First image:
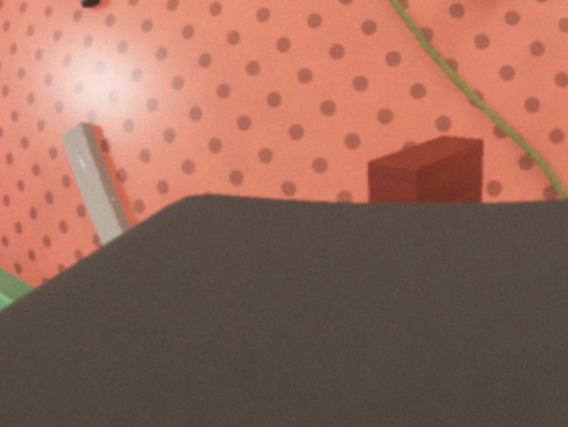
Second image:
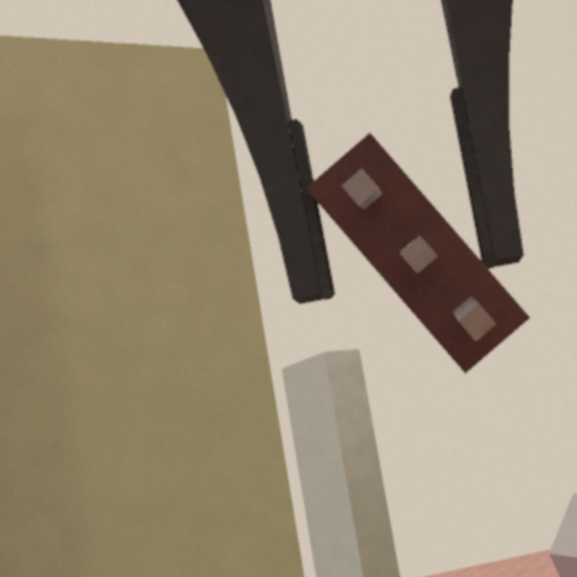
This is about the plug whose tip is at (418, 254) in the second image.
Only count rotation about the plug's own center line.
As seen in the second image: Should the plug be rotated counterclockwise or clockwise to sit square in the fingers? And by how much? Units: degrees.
Clockwise, 30°
